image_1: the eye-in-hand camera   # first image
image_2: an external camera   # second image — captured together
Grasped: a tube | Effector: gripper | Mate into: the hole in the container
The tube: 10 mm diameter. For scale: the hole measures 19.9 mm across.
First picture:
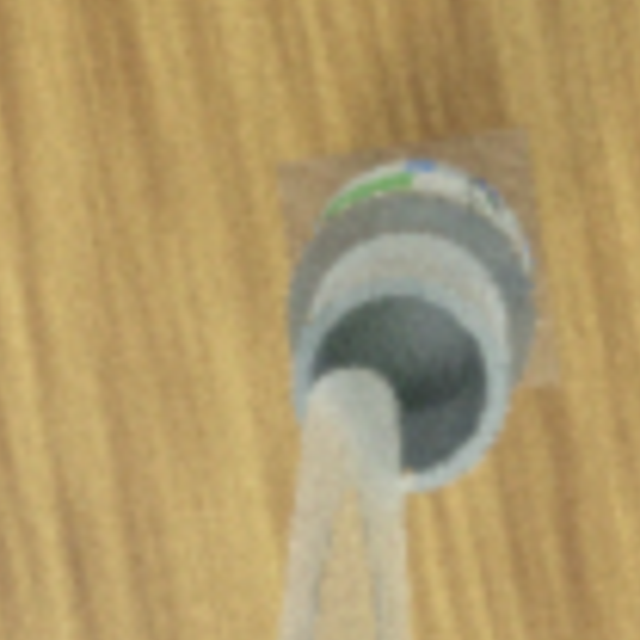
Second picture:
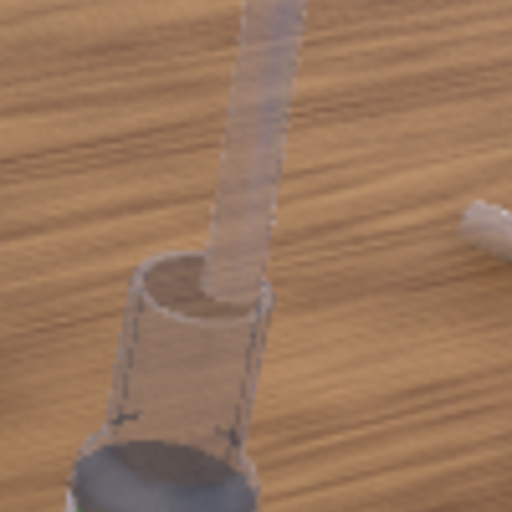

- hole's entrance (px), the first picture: [399, 385]
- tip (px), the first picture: [351, 413]
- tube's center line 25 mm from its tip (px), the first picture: [350, 471]
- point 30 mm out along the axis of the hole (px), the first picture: [388, 454]
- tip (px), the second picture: [231, 289]
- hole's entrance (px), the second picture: [203, 288]
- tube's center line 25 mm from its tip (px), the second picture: [252, 155]
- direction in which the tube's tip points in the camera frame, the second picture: [-0.18, 0.89, 0.42]
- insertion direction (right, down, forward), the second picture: [-0.21, 0.87, 0.45]
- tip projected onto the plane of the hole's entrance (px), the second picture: [229, 303]
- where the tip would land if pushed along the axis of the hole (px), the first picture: [353, 407]
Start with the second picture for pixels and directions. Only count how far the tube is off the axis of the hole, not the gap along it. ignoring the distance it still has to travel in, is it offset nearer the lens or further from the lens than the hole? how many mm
nearer the lens, 3.2 mm
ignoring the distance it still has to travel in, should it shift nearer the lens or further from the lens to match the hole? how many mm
further from the lens, 3.2 mm
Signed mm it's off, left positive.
-4.7 mm
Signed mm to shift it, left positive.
4.7 mm
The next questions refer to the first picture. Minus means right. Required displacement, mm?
-5.1 mm
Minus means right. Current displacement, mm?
5.1 mm
